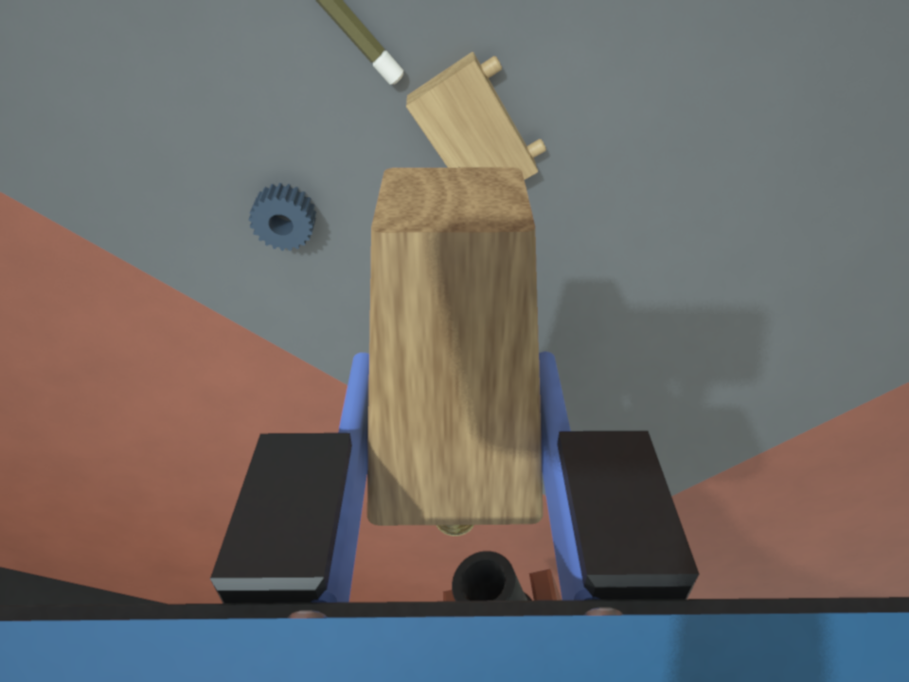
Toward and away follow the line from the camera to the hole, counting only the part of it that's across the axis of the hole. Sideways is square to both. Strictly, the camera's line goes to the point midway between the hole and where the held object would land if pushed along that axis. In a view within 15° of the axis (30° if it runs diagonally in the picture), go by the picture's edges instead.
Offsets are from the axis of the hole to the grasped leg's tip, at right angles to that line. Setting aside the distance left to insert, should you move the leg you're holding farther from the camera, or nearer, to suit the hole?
Nearer
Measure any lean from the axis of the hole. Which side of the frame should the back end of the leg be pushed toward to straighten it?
Left
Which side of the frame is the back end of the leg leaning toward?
Right
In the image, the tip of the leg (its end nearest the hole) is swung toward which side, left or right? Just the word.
left
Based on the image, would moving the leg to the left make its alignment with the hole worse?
No
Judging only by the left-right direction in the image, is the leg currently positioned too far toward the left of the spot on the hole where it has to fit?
No
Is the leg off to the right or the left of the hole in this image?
The right
